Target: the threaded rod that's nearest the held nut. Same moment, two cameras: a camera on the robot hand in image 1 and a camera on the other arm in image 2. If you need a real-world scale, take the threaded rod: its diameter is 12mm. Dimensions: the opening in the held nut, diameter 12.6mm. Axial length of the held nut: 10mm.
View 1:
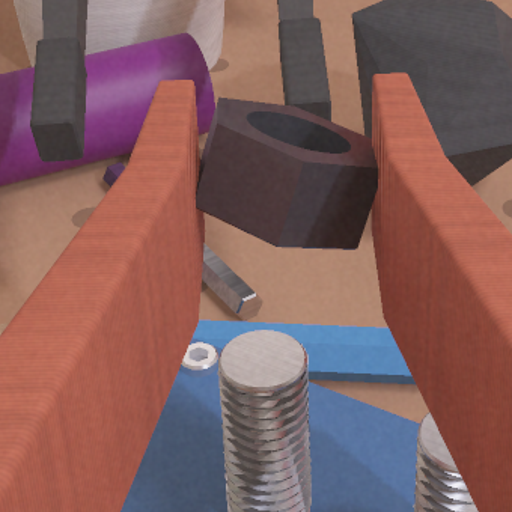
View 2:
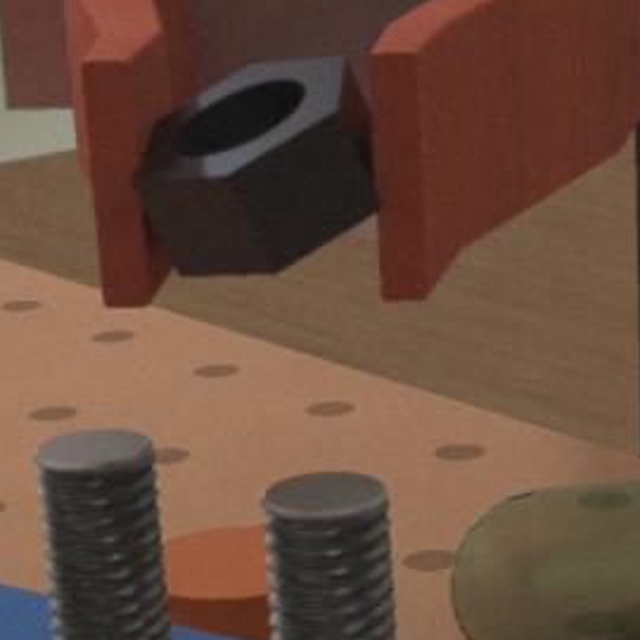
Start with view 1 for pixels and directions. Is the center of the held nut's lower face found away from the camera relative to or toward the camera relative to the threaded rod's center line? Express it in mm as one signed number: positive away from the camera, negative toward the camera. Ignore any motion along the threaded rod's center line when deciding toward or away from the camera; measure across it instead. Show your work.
View 1: lower end at (273, 212), threaded rod at (262, 357)
View 2: lower end at (286, 215), threaded rod at (324, 491)
Let g be the gap along the axis, d the offset away from view 1's camera, and s the offset to the right in view 1
s ≈ 2.1 mm
In view 1 it looks 16.5 mm out along the axis: 0.75 g + 0.66 d - 0.01 s = 16.5
In view 2 it looks 24.6 mm out along the axis: 0.94 g - 0.33 d + 0.04 s = 24.6
Solving: g = 24.9 mm, d = -3.3 mm
Answer: -3.3
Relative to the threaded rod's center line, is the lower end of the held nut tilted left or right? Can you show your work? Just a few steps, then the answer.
Lower end at (273, 212)
10 mm back along its center line: (298, 133)
If it were straight, that would be at (271, 139)
The difference has a component of 27.9 px right
At about 8.81 px/mm, that's 27.9 / 8.81 = 3.2 mm
Its top leans asin(3.2 / 10) = 19° that way, so its lower end points left
Answer: Left
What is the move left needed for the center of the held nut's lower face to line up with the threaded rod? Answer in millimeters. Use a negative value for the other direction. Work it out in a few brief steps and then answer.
Lower end at (273, 212), threaded rod at (262, 357)
Gap along the axis ≈ 24.9 mm
Pushed straight on, it lands at (280, 373)
Its miss has a component of 16.7 px right
Scale that way ≈ 7.81 px/mm
Offset = 16.7 / 7.81 = 2.1 mm
Answer: 2.1
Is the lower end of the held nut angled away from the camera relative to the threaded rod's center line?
No
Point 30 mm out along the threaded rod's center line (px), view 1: (253, 161)
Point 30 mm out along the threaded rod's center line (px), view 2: (303, 165)
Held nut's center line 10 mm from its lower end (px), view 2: (240, 119)
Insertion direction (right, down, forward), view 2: [0.03, 0.94, 0.33]
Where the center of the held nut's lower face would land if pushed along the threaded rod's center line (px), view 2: (304, 480)
